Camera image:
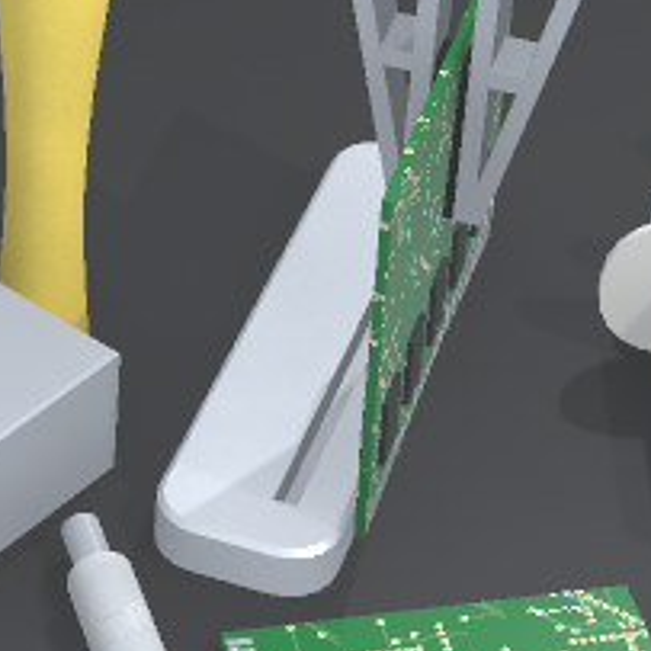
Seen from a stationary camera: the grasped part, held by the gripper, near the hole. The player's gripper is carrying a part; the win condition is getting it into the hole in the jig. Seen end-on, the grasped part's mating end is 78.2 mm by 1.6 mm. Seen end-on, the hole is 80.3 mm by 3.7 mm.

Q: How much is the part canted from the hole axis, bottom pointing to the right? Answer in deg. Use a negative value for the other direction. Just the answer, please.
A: 1
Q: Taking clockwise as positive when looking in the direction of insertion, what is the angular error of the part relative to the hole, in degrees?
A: -2°
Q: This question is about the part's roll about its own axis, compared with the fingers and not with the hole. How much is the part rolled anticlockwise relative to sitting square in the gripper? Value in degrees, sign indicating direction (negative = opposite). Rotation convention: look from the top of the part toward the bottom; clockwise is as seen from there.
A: 0
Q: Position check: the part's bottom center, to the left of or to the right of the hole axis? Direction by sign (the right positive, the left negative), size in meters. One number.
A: 0.0096
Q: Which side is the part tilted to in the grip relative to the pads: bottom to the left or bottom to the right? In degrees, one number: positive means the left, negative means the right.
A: -1
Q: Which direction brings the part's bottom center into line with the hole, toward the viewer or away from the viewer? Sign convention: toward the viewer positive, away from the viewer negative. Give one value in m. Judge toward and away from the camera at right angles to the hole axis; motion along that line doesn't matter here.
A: -0.0059
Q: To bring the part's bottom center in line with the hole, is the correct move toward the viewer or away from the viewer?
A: Away
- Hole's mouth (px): (365, 336)
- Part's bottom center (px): (425, 368)
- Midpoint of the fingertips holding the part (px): (439, 205)
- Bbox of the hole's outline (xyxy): [273, 187, 446, 506]
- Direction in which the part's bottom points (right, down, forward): [-0.02, 0.82, 0.57]
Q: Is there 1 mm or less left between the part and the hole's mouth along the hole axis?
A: Yes
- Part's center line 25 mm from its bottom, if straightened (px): (442, 238)
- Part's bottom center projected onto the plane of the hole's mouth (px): (425, 369)
